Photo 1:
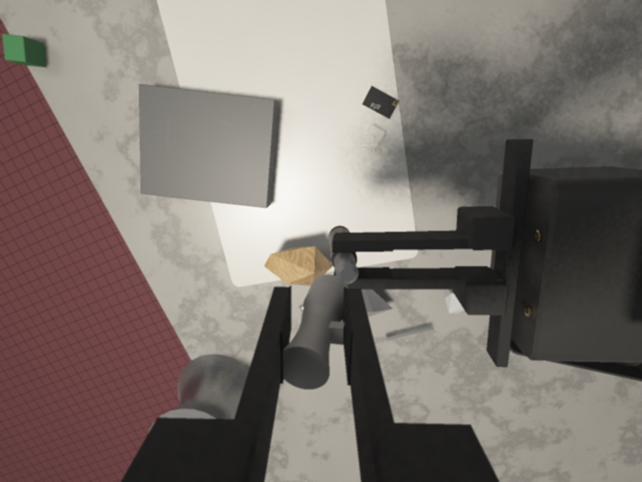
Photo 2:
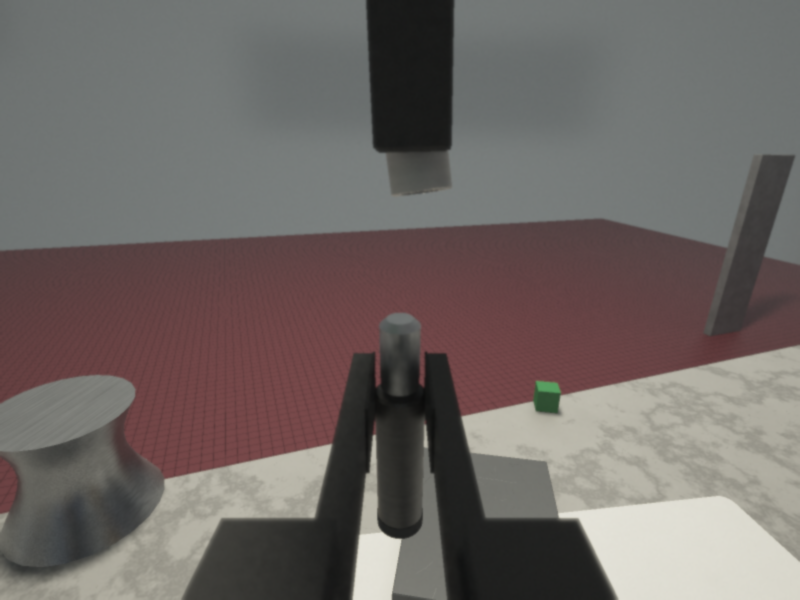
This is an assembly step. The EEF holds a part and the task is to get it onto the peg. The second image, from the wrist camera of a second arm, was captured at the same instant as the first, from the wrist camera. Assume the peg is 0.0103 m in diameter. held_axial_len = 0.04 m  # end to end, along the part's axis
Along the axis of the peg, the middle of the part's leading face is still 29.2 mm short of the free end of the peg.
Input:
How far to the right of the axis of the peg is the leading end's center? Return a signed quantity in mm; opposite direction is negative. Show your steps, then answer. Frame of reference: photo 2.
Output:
Leading end at [421, 192], peg at [400, 318]
Gap along the axis ≈ 29.2 mm
Pushed straight on, it lands at [419, 304]
Its miss has a component of 19.5 px to the right
Scale that way ≈ 3.92 px/mm
Offset = 19.5 / 3.92 = 5.0 mm
Final answer: 5.0

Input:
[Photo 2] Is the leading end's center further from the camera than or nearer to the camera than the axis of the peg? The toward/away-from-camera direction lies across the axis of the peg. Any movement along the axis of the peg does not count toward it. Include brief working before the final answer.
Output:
Photo 2: leading end at [421, 192], peg at [400, 318]
Photo 1: leading end at [329, 291], peg at [347, 274]
Let g be the gap along the axis, d the offset away from photo 2's camera, and s the offset to the right in photo 2
s ≈ 5.0 mm
In photo 2 it looks 30.0 mm out along the axis: 0.9 g + 0.43 d - 0.01 s = 30.0
In photo 1 it looks -7.4 mm across the axis (right is positive): -0.98 d + 0.18 s = -7.4
Solving: g = 29.3 mm, d = 8.5 mm
Final answer: Further

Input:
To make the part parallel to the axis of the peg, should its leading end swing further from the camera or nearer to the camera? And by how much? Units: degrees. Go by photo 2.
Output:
Further, 12°

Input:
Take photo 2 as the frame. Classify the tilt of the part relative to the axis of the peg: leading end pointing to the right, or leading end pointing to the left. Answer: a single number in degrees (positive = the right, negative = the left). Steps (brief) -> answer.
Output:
Leading end at [421, 192]
10 mm back along its center line: [416, 148]
If it were straight, that would be at [422, 148]
The difference has a component of 5.9 px to the left
At about 4.32 px/mm, that's 5.9 / 4.32 = 1.4 mm
Its rear end leans asin(1.4 / 10) = 8° that way, so its leading end points to the right
Final answer: 8
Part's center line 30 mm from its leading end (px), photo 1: [311, 344]
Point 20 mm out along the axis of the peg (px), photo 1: [350, 293]
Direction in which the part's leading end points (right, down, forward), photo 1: [0.20, -0.40, 0.89]
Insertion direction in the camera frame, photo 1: [0.00, -0.27, 0.96]
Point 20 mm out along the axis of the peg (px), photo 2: [400, 239]
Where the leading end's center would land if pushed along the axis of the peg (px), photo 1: [328, 264]

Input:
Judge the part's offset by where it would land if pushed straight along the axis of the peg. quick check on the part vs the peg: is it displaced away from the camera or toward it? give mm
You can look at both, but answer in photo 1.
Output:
toward the camera, 5.9 mm

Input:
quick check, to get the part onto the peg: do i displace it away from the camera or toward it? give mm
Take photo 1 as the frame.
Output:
away from the camera, 5.9 mm

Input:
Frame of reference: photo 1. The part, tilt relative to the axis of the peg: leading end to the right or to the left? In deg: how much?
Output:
Right, 13°
